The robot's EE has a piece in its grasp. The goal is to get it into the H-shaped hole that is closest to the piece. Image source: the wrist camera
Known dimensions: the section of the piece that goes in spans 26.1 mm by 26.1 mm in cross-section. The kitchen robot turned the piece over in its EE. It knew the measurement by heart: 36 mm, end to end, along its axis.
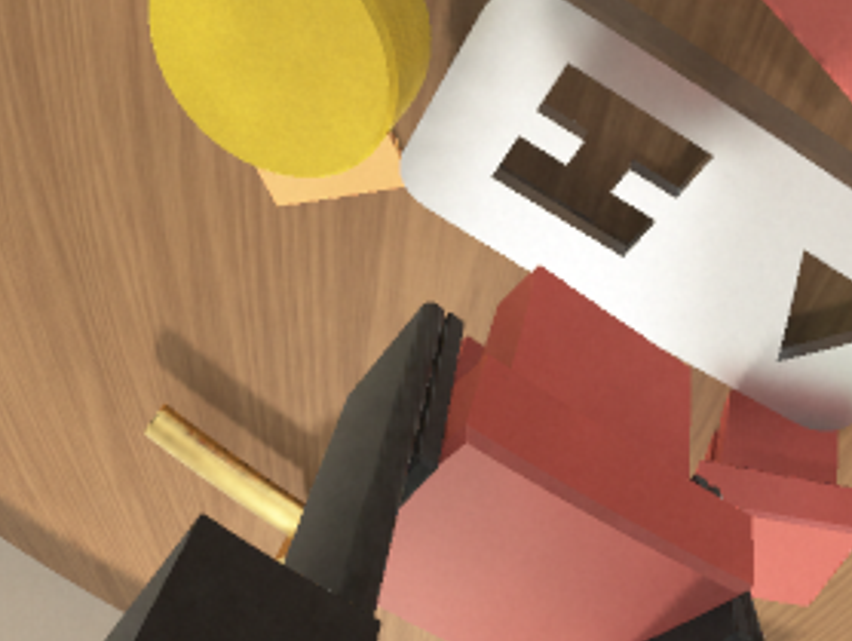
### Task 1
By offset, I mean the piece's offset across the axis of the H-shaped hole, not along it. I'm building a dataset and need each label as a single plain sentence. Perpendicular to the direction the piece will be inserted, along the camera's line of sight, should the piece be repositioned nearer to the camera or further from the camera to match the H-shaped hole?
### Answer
It should be repositioned nearer to the camera.

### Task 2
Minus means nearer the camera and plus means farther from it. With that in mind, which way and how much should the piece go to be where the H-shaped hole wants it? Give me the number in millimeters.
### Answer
-9 mm

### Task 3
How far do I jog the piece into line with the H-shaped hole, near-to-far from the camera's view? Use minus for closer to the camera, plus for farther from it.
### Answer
-9 mm

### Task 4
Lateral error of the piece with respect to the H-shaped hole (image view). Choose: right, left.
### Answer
Right

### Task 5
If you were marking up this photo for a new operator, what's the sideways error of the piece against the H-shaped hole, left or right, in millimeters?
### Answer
Right, 4 mm

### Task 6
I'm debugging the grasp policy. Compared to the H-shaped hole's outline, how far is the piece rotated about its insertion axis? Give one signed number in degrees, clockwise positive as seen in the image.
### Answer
7°

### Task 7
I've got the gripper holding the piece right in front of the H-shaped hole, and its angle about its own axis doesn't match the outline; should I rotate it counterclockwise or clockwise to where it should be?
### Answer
Rotate it 7° counterclockwise.

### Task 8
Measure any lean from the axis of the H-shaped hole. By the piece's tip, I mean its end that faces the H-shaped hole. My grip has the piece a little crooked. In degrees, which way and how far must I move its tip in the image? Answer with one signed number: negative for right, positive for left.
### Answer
-5°

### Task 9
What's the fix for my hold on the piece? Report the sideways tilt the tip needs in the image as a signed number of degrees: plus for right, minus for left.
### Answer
5°

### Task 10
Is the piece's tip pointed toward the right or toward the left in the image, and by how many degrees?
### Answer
Toward the left, 5°

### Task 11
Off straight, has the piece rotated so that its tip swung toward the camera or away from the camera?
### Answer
Away from the camera
